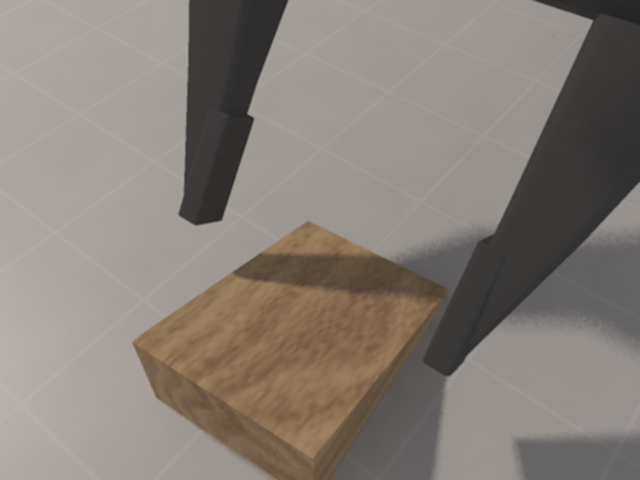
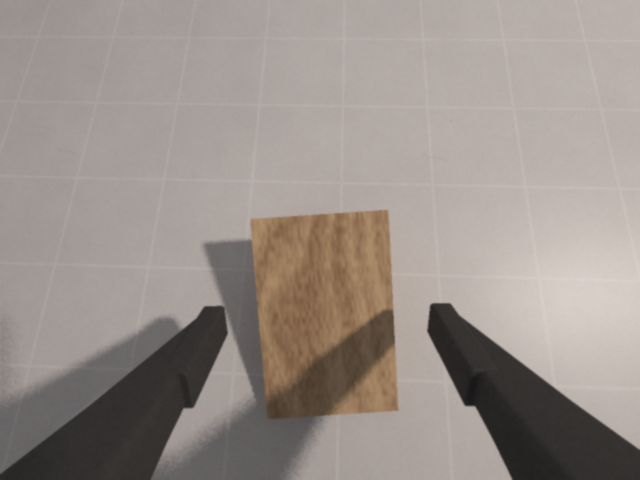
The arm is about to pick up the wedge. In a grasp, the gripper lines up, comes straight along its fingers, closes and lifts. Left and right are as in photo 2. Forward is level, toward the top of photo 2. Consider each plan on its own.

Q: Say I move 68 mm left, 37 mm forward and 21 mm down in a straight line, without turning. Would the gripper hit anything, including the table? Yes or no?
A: Yes

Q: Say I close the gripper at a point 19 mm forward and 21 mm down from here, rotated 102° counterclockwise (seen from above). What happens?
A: A finger hits the wedge on the way in.

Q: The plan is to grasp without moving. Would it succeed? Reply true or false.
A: false

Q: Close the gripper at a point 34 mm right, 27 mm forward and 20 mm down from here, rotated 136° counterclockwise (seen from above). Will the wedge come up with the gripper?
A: No.

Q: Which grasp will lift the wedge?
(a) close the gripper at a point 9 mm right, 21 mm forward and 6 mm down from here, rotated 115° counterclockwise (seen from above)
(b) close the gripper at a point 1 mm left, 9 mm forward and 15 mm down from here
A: (b)

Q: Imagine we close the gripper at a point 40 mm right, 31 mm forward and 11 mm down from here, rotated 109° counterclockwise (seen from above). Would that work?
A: No.

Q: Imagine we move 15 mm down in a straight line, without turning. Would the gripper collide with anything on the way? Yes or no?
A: No

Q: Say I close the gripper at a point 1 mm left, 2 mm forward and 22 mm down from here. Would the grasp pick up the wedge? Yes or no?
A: Yes

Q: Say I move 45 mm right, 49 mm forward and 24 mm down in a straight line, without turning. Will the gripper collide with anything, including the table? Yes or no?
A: Yes

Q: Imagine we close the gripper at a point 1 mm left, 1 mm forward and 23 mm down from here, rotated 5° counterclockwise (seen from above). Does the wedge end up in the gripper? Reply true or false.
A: true

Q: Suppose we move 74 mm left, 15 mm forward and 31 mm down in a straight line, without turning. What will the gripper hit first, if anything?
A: The wedge
